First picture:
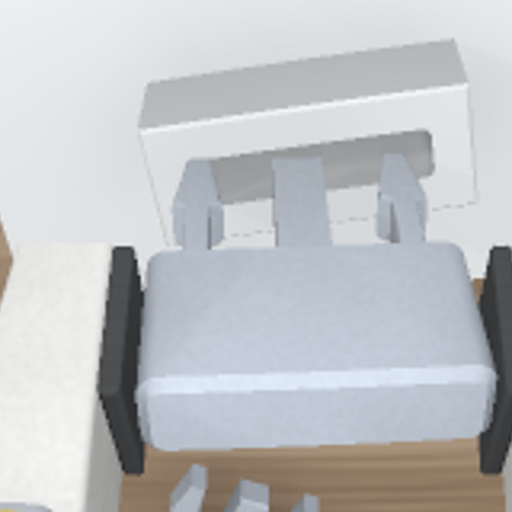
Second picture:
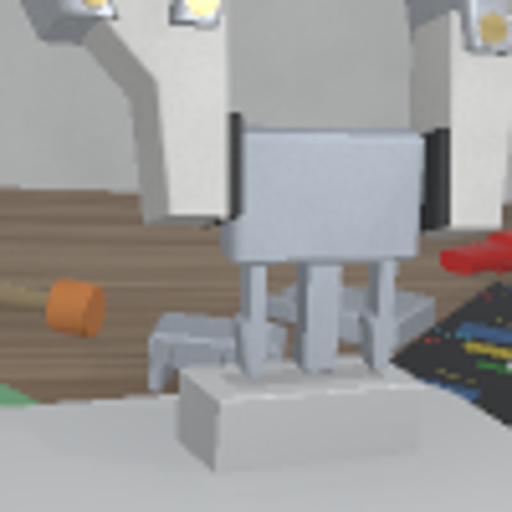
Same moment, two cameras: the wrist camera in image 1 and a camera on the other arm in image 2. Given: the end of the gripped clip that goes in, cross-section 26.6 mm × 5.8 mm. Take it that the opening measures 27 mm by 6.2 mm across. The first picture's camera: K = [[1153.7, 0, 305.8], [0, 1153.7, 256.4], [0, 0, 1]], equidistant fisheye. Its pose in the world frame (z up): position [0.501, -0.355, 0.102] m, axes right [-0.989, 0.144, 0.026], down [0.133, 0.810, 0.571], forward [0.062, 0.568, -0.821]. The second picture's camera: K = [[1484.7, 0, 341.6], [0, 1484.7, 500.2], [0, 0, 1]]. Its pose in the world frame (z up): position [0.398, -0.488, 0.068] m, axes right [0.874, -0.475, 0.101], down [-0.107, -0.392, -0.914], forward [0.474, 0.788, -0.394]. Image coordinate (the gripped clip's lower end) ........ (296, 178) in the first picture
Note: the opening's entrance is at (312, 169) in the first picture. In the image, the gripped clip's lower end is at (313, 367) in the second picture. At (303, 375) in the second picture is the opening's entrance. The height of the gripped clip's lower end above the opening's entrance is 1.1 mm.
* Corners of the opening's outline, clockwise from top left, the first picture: (186, 162), (430, 128), (435, 176), (197, 209)
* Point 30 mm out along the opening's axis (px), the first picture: (322, 340)
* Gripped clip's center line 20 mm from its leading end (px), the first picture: (307, 291)
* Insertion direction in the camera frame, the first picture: [-0.03, -0.57, 0.82]
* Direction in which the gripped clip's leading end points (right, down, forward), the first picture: [-0.06, -0.60, 0.80]
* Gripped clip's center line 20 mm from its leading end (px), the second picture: (320, 243)
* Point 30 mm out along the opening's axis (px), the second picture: (321, 188)
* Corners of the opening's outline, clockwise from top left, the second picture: (218, 374), (367, 363), (386, 375), (235, 387)
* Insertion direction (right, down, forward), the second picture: [-0.10, 0.91, 0.39]
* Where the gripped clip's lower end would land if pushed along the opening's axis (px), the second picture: (313, 374)
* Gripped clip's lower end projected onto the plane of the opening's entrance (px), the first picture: (296, 172)
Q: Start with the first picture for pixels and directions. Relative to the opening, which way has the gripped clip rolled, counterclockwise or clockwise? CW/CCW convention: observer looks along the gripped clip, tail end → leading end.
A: Clockwise
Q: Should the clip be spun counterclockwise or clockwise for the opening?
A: Counterclockwise
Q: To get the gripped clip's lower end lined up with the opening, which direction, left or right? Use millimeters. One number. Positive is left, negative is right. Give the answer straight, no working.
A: -2
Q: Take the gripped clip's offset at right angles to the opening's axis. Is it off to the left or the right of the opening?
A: left
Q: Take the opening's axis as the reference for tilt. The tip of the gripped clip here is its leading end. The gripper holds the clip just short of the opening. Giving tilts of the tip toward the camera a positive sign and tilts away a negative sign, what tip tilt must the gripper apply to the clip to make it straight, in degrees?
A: -2°
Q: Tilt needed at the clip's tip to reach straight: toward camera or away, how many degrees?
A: Away, 2°
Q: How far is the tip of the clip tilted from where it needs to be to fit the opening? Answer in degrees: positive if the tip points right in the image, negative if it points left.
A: -2°
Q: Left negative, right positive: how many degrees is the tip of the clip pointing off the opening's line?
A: -2°
